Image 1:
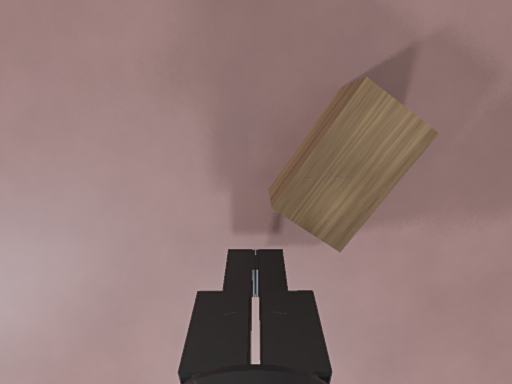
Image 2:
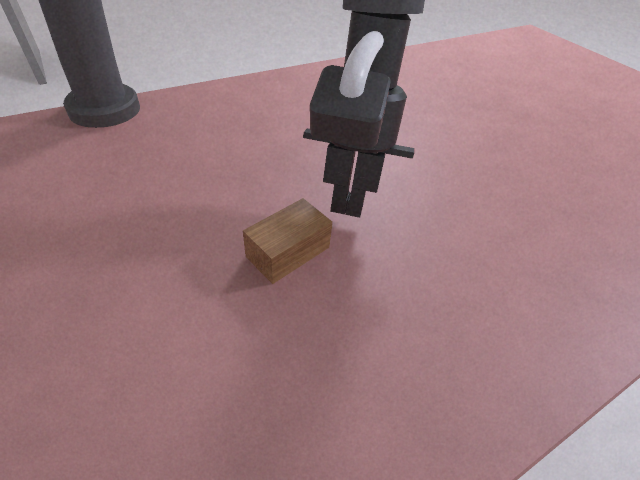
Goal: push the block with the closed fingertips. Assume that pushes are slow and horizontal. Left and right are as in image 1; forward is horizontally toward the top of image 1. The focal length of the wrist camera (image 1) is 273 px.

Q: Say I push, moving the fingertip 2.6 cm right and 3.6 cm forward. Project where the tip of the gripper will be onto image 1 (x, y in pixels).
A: [302, 204]

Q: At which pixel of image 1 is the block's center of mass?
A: [340, 165]

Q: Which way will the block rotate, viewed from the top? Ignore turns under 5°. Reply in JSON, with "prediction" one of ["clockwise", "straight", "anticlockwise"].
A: {"prediction": "straight"}

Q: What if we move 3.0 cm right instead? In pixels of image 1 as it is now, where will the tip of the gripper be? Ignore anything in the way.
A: [306, 262]

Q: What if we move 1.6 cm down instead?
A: [255, 250]
